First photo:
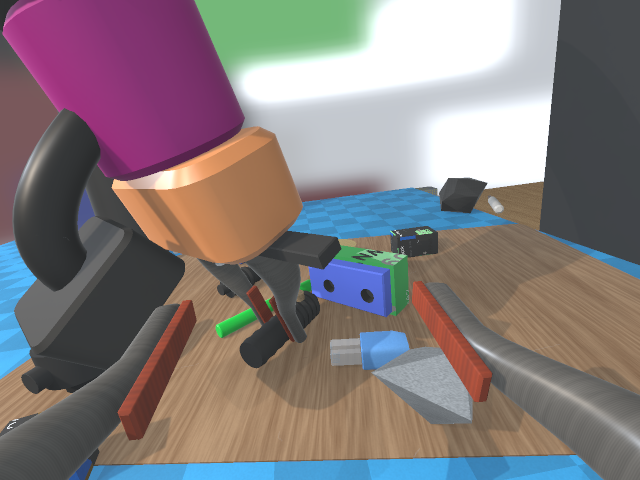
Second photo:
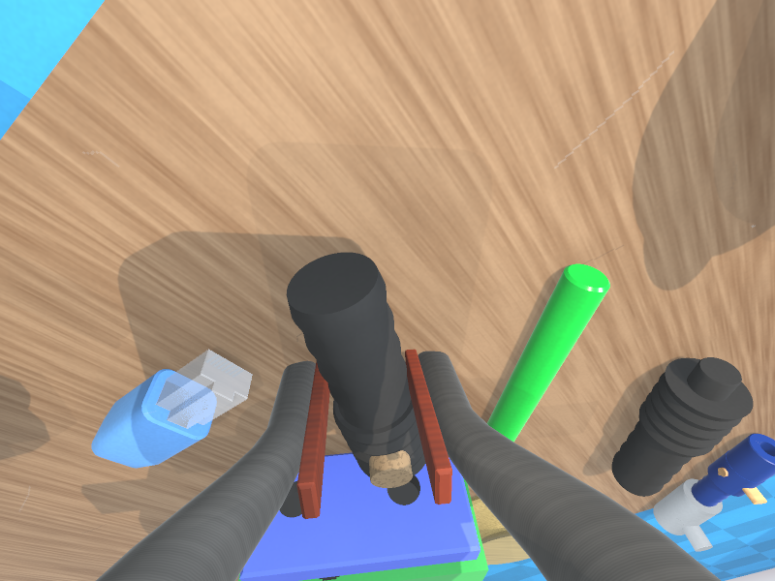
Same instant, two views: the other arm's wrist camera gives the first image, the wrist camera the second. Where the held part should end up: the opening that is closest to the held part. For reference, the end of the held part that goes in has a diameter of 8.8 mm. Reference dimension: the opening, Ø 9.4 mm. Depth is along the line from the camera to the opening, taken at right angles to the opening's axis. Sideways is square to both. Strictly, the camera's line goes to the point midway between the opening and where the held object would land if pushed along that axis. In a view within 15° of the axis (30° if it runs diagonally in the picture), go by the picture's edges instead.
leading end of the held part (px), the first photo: x=312, y=299
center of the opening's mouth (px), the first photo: x=328, y=286
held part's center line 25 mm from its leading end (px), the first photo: x=289, y=319
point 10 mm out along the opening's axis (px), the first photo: x=319, y=292
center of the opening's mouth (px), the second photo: x=403, y=487
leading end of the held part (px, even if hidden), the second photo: x=397, y=454
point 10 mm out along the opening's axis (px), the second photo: x=404, y=471
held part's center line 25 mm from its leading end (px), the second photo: x=376, y=400
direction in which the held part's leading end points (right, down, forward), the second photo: [0.19, 0.73, 0.65]
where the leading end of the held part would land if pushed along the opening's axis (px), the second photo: x=397, y=487
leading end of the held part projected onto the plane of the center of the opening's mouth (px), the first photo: x=330, y=286
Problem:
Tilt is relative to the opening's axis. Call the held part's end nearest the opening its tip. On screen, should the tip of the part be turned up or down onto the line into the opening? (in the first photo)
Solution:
down
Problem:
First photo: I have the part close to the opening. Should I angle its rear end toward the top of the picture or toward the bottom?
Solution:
Top
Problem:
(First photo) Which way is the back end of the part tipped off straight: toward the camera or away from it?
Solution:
The back end is tipped toward the camera.
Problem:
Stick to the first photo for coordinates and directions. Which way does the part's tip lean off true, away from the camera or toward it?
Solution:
Away
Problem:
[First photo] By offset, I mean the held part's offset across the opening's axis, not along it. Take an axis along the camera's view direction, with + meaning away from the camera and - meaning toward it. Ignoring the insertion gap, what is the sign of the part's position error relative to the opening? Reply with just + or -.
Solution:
-
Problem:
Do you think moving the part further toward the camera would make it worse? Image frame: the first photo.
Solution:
Yes
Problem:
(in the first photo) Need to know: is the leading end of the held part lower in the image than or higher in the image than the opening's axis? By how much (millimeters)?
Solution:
1.2 mm lower
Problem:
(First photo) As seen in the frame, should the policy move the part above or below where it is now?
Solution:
Above
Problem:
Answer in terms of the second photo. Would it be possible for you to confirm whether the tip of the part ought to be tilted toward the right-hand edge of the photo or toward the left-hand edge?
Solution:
It ought to be tilted toward the left-hand edge.
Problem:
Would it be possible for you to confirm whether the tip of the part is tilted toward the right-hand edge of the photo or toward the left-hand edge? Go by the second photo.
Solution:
It is tilted toward the right-hand edge.
